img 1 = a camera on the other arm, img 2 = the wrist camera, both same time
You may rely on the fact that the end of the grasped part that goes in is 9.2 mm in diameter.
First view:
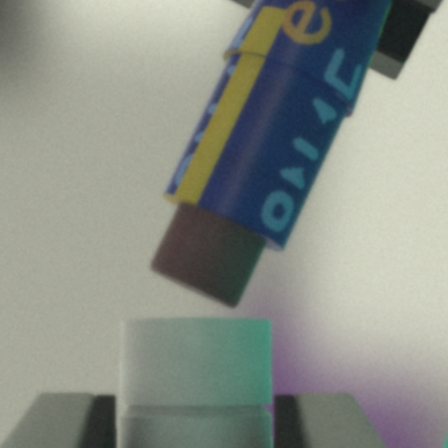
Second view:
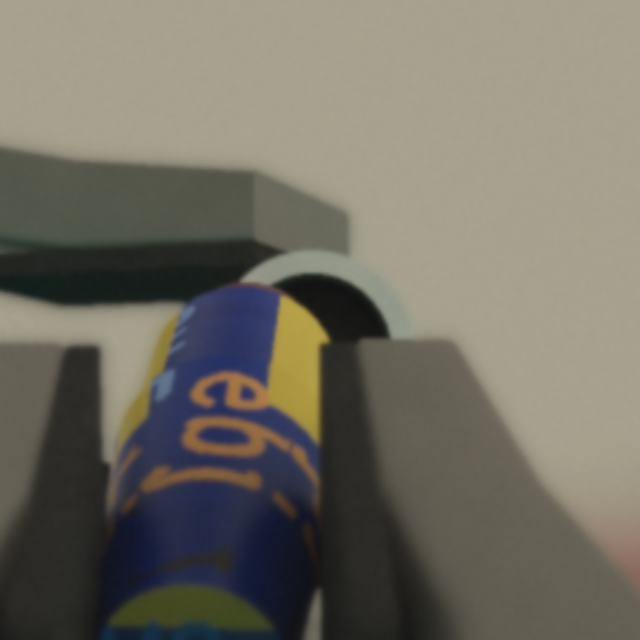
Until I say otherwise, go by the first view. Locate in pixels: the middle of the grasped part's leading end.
[191, 289]
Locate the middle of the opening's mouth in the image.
[195, 321]
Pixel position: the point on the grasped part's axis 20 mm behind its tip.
[280, 99]
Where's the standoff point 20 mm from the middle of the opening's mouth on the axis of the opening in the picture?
[195, 119]
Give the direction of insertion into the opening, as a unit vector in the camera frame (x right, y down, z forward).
[0.00, 0.99, -0.17]
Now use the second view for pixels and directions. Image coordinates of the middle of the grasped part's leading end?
[249, 343]
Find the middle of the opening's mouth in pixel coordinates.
[312, 352]
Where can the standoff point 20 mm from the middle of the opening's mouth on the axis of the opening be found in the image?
[307, 319]
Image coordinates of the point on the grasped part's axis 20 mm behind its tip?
[229, 457]
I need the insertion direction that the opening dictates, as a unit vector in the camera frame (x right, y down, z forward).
[0.07, 0.30, 0.95]
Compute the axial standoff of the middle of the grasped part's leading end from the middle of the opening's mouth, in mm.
2.8 mm
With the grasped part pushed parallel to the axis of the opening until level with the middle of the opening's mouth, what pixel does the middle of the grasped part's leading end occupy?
[251, 347]
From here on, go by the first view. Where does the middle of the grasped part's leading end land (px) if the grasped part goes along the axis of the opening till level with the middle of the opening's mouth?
[191, 318]
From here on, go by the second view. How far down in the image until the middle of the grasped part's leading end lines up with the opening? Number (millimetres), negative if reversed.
0.4
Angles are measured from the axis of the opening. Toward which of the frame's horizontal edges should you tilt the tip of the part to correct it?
Toward the bottom edge
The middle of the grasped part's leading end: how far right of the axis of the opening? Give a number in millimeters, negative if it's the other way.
-4.4
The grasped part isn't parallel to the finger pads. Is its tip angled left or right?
Right
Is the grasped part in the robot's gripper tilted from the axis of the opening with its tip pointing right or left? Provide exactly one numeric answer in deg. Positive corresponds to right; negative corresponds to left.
1.0
